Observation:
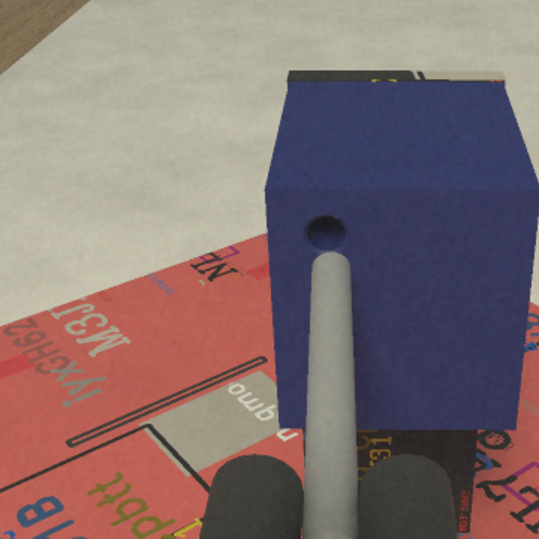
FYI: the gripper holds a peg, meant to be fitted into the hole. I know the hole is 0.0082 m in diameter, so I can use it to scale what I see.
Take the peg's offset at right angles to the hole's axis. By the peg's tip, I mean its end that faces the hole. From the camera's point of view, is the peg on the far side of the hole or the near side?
The far side
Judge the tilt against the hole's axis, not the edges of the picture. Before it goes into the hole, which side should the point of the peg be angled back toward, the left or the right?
It should be angled back toward the right.
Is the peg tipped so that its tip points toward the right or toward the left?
Its tip points toward the left.
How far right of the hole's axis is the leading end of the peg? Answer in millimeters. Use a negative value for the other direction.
+1.6
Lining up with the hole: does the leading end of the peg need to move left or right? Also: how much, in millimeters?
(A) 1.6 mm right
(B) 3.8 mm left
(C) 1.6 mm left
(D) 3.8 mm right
C
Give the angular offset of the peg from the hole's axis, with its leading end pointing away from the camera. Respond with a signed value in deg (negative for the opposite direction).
0
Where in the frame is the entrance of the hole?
(326, 235)
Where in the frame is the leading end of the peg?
(331, 267)
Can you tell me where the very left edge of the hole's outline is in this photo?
(306, 234)
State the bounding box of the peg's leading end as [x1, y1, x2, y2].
[315, 253, 347, 280]
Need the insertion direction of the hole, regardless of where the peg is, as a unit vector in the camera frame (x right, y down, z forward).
[0.01, -0.52, 0.86]
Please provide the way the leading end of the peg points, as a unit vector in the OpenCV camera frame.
[-0.03, -0.52, 0.86]
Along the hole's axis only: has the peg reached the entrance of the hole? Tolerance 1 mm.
No
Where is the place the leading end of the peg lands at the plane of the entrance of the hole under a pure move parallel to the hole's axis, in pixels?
(332, 249)
